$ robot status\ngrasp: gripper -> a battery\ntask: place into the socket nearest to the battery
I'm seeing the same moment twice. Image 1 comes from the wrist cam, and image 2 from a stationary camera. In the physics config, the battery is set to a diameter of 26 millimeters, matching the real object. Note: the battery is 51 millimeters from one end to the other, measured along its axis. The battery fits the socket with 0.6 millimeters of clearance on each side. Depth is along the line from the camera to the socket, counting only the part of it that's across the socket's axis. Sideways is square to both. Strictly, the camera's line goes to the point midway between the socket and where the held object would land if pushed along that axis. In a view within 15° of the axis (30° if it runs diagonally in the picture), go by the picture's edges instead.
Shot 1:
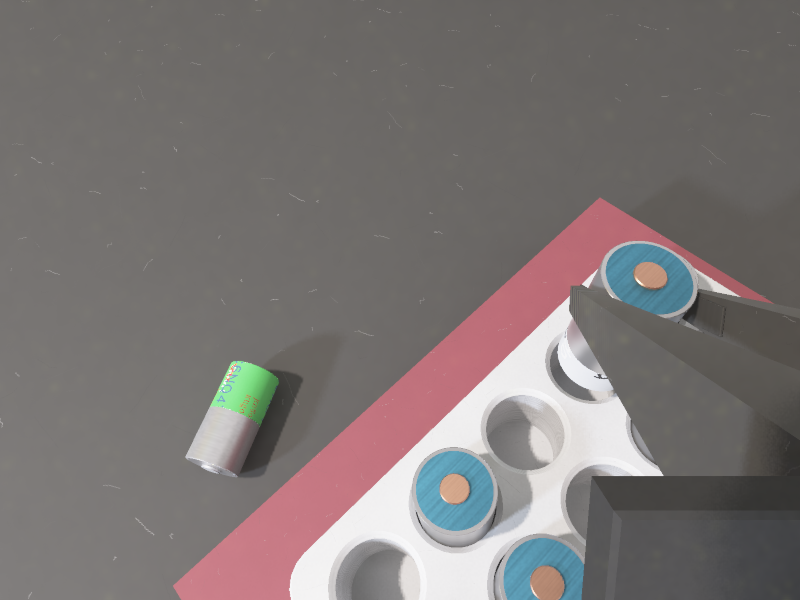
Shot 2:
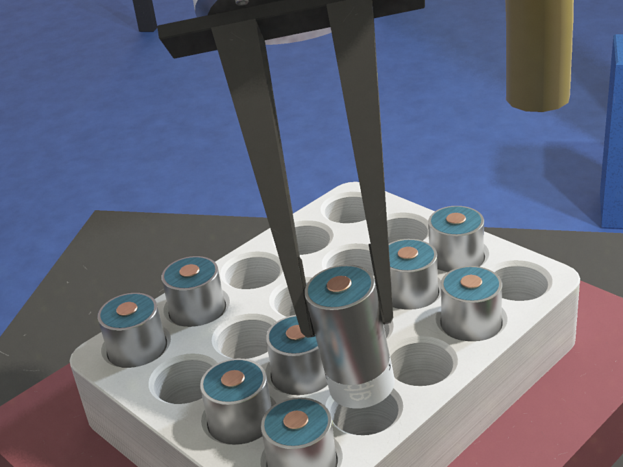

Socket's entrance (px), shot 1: (588, 363)
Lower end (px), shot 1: (594, 357)
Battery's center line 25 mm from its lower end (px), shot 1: (618, 322)
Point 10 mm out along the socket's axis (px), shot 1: (593, 352)
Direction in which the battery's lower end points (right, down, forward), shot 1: [0.00, 0.53, 0.85]
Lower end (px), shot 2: (361, 384)
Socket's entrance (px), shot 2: (363, 406)
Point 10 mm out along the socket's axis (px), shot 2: (362, 388)
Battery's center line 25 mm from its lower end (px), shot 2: (351, 337)
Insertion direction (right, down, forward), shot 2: [0.09, 0.83, 0.55]
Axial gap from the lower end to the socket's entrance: 10 mm
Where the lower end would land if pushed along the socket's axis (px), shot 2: (363, 403)
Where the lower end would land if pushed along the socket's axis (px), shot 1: (589, 368)
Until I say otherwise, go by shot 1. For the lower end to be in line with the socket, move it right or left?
Left
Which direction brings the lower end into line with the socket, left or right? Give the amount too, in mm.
1 mm left
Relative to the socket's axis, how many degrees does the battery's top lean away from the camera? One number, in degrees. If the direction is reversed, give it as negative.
3
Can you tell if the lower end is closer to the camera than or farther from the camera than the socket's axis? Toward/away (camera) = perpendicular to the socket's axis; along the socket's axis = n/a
Closer
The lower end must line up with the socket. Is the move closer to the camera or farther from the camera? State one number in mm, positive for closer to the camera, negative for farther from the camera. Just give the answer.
-2
